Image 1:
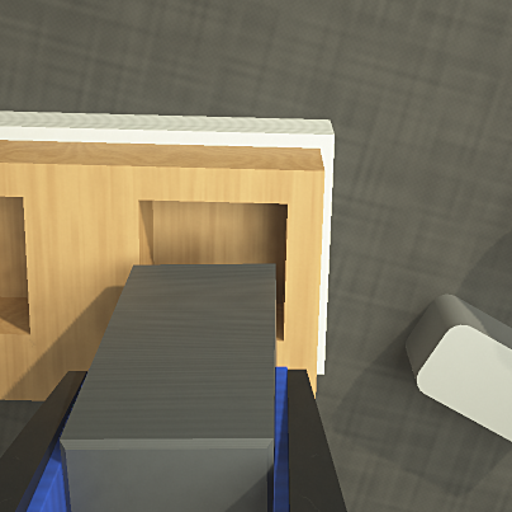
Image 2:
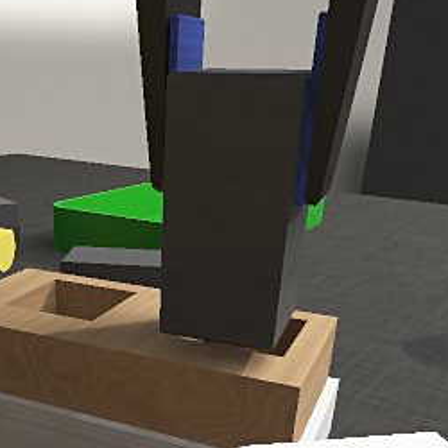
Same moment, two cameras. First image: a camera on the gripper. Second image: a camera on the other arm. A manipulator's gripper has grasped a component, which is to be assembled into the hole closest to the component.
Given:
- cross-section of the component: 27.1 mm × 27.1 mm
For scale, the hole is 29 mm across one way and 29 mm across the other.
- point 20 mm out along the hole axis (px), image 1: [203, 314]
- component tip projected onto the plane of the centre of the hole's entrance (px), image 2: [228, 339]
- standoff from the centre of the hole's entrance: 4 mm
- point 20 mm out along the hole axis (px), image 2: [249, 252]
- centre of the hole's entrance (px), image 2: [241, 327]
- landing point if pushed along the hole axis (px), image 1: [209, 316]
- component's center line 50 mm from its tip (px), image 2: [247, 105]

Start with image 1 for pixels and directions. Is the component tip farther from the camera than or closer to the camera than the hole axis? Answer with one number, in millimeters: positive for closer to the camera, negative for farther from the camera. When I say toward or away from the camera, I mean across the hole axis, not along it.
-10

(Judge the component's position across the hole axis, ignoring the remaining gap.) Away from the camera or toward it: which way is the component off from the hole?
away
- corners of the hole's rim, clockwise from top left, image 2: [169, 335], [207, 303], [307, 320], [283, 357]
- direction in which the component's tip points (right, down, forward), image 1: [0.00, -0.29, 0.96]
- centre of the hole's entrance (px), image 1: [212, 272]

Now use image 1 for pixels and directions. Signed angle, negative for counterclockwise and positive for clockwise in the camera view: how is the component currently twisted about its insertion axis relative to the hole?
-2°

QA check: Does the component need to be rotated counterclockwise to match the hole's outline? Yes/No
No

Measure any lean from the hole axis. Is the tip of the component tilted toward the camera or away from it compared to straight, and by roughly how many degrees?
Toward the camera, 3°
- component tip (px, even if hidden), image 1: [207, 326]
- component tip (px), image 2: [229, 323]
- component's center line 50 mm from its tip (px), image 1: [176, 498]

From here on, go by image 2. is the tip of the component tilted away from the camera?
yes

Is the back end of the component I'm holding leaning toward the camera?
Yes.
